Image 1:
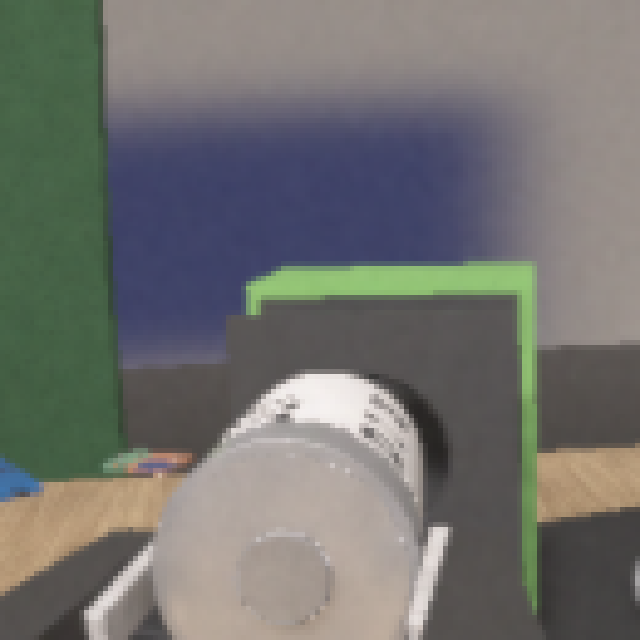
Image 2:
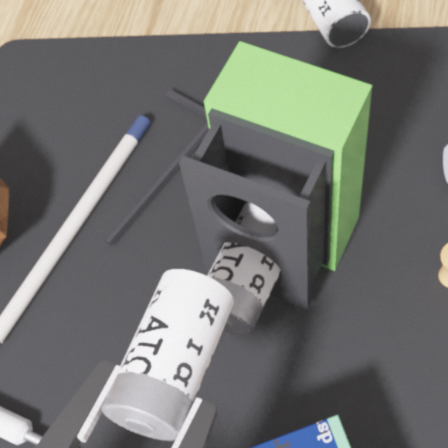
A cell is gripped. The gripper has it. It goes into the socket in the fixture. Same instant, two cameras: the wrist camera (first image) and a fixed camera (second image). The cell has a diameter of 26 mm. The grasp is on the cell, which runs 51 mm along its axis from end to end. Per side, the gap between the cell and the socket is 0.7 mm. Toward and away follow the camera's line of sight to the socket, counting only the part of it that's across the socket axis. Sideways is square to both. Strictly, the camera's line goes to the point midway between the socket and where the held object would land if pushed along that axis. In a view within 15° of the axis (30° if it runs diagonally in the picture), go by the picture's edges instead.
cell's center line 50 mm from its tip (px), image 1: (284, 576)
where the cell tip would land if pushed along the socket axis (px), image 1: (364, 410)
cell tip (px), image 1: (328, 467)
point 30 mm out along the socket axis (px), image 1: (337, 514)
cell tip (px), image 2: (198, 289)
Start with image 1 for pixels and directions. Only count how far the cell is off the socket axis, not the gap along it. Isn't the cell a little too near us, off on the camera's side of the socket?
Yes
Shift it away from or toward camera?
Away
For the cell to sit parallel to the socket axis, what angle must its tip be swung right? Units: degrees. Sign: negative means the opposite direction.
2.6
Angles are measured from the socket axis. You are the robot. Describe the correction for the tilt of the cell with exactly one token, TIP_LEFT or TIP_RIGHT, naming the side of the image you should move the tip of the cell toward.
TIP_RIGHT
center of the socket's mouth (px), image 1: (366, 460)
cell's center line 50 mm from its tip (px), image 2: (140, 423)
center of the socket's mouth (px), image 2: (243, 218)
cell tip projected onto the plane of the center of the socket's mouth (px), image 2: (241, 207)
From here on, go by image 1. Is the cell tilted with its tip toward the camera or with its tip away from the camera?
It's tilted 5.8° with its tip away from the camera.
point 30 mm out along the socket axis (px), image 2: (207, 286)
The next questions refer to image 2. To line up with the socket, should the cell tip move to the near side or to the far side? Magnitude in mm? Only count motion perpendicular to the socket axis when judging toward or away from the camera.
far side, 8 mm
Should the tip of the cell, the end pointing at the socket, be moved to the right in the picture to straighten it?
Yes
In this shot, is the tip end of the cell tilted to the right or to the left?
It's tilted to the left.
